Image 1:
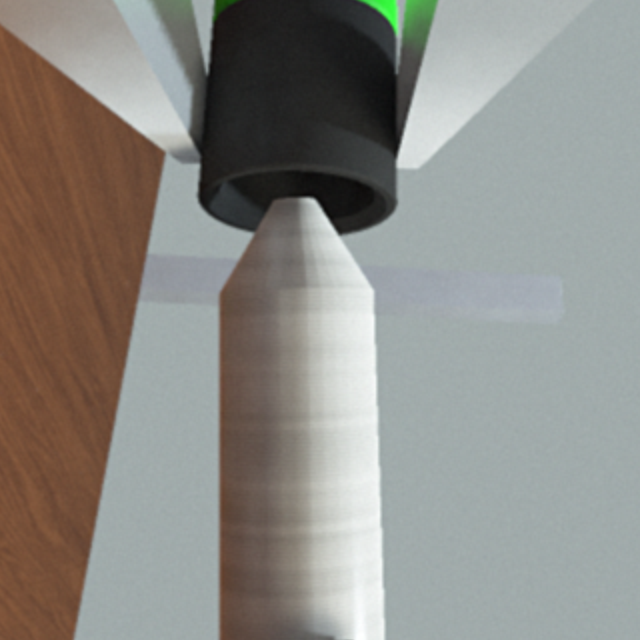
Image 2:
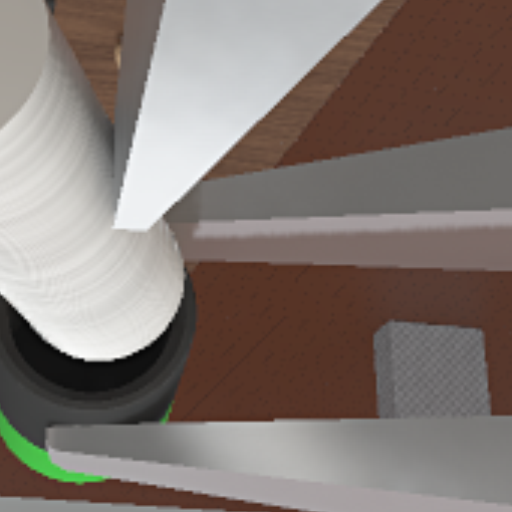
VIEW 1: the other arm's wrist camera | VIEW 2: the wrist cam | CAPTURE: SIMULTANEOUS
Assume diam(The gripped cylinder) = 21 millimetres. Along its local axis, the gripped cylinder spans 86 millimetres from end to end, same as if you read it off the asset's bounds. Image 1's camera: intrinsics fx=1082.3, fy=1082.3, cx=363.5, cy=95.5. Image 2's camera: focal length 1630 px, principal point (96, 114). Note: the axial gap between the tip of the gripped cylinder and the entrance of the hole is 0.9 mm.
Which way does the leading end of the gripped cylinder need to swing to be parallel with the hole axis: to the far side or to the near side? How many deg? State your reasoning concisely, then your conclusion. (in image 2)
Leading end at (121, 304)
50 mm back along its center line: (31, 182)
If it were straight, that would be at (147, 159)
The difference has a component of 34.1 px to the near side
At about 8.74 px/mm, that's 34.1 / 8.74 = 3.9 mm
Its back end leans asin(3.9 / 50) = 4° that way, so its leading end points to the far side
=> near side, 4°
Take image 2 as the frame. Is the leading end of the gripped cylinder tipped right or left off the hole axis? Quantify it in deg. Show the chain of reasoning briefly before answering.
Leading end at (121, 304)
50 mm back along its center line: (31, 182)
If it were straight, that would be at (147, 159)
The difference has a component of 111.0 px left
At about 9.45 px/mm, that's 111.0 / 9.45 = 11.7 mm
Its back end leans asin(11.7 / 50) = 14° that way, so its leading end points right
=> right, 14°
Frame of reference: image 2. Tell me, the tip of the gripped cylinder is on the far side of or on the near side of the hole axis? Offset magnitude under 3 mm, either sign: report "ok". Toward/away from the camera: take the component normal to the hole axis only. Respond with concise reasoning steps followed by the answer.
Image 2: leading end at (121, 304), hole at (91, 307)
Image 1: leading end at (294, 200), hole at (297, 205)
Let g be the gap along the axis, d the offset away from image 2's camera, and s the offset to the right in image 2
s ≈ 4.0 mm
In image 2 it looks 0.9 mm out along the axis: 0.3 g + 0.95 d - 0.03 s = 0.9
In image 1 it looks -0.7 mm out along the axis: 0.93 g - 0.03 d - 0.36 s = -0.7
Solving: g = 0.8 mm, d = 0.8 mm
=> ok
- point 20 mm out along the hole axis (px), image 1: (292, 344)
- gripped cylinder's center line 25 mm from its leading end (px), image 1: (297, 385)
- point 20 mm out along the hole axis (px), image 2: (97, 258)
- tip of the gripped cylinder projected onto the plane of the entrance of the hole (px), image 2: (121, 306)
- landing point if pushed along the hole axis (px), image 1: (294, 194)
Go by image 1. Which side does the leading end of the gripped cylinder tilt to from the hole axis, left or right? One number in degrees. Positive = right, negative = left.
-3
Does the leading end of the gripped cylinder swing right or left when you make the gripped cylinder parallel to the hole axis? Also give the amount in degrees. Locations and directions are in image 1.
right, 3°
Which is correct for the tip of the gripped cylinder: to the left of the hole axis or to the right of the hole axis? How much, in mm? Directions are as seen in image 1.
left, 0.5 mm
